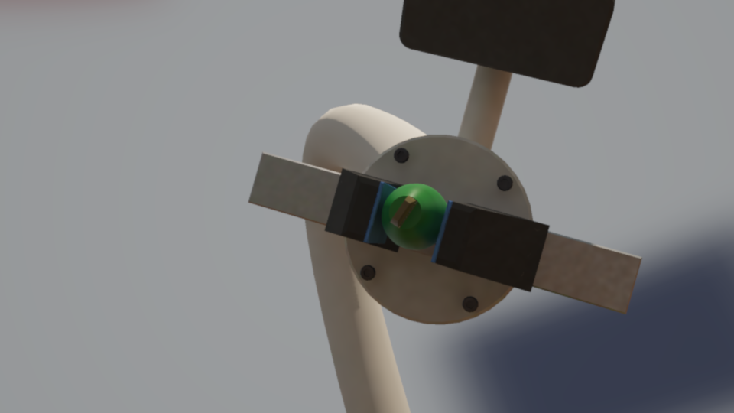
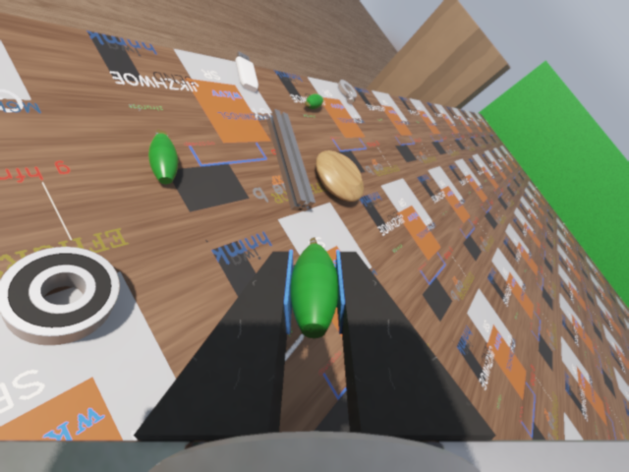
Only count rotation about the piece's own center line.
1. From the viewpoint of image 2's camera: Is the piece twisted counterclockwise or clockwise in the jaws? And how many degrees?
Counterclockwise, 18.5°

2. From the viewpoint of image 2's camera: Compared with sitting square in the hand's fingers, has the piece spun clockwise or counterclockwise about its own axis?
Counterclockwise
